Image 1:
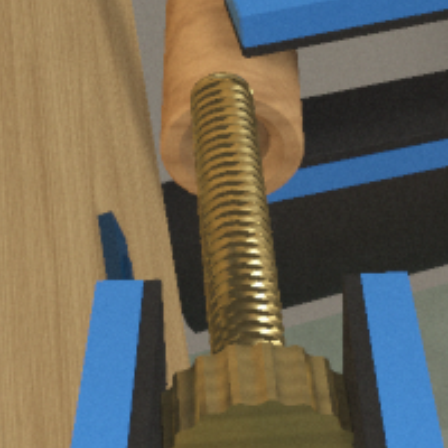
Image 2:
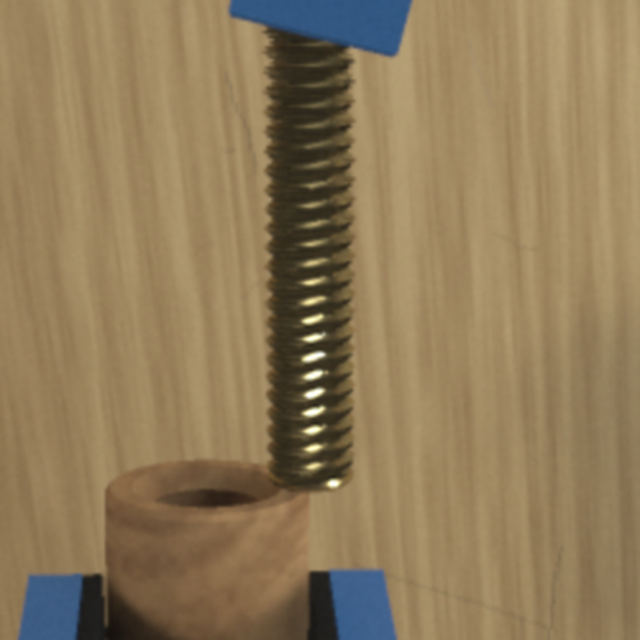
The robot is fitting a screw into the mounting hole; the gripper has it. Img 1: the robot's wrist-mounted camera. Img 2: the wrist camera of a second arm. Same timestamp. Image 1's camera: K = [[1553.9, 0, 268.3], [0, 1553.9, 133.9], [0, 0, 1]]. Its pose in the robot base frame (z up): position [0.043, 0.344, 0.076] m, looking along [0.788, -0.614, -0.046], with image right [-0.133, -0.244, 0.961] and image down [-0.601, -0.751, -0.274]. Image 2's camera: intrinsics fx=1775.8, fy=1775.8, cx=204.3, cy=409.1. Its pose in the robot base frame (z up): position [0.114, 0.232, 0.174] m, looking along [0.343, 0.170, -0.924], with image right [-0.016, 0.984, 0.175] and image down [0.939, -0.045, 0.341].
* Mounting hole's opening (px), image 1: (232, 151)
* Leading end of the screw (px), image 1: (221, 95)
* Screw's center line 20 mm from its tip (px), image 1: (237, 244)
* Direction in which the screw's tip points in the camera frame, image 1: [-0.09, -0.64, 0.77]
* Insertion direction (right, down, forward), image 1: [-0.03, -0.63, 0.78]
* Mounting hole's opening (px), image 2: (206, 485)
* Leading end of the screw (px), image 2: (310, 479)
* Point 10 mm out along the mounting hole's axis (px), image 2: (206, 340)
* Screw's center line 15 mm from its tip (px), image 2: (309, 261)
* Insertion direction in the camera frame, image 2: [0.00, 0.97, 0.24]
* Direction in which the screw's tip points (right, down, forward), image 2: [0.02, 0.95, 0.30]
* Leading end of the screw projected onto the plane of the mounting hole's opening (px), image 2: (310, 483)
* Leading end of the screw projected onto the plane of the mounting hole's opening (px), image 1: (221, 93)

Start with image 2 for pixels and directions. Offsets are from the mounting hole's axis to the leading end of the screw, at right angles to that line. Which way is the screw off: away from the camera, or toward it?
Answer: away

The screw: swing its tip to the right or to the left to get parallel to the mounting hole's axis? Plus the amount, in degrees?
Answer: 1° left

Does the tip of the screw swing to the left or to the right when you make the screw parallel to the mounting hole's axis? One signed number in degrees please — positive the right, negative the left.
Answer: -1

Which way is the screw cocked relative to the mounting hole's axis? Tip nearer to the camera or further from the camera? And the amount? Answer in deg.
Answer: 4° further

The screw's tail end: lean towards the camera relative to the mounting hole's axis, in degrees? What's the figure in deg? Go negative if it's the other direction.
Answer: 4

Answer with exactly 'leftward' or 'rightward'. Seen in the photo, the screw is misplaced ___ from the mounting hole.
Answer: rightward

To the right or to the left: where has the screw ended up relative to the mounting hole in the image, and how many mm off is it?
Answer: To the right, 7.0 mm

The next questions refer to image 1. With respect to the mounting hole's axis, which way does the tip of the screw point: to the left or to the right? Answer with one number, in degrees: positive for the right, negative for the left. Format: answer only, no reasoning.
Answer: -4

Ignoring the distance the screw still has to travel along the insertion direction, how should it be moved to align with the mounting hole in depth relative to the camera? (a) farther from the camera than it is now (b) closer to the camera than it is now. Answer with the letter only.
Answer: a
